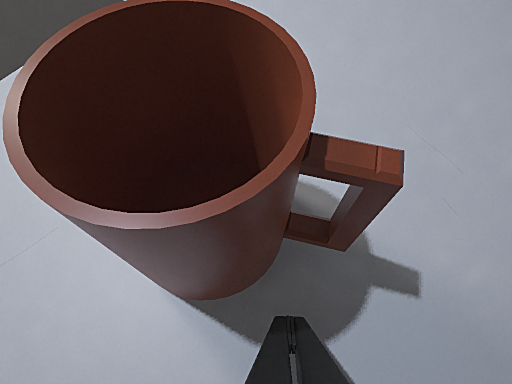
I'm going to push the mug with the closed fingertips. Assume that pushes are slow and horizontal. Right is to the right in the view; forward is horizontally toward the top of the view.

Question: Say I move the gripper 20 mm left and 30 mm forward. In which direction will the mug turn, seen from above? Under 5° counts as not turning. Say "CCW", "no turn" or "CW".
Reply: no turn

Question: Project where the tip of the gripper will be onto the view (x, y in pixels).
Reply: [242, 249]
